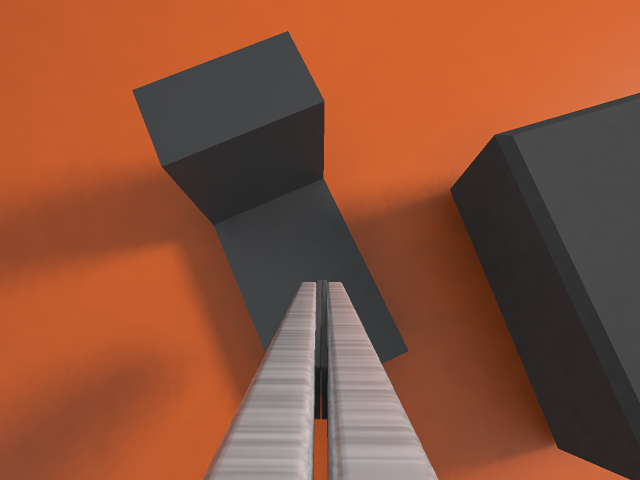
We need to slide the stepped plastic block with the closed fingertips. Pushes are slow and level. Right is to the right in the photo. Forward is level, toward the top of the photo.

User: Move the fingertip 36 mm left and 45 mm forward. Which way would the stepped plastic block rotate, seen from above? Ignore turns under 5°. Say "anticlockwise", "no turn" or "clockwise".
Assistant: clockwise

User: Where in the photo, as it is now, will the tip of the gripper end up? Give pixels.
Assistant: (206, 159)

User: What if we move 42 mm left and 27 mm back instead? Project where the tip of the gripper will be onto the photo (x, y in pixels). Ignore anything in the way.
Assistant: (166, 400)
